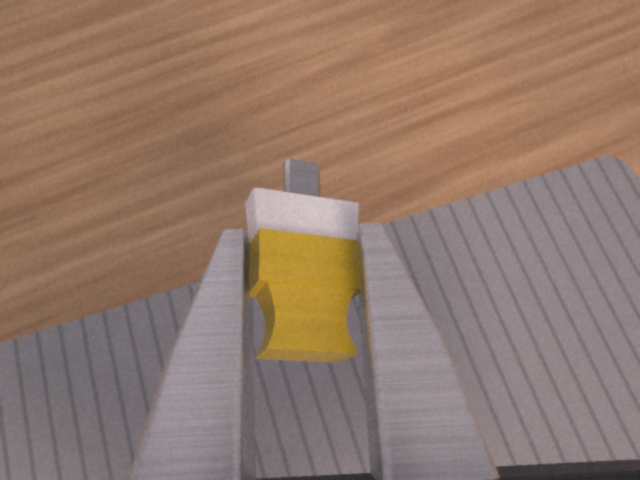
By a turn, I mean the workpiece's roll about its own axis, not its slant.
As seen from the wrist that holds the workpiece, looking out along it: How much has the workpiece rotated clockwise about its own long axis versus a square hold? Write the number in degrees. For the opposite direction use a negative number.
+21
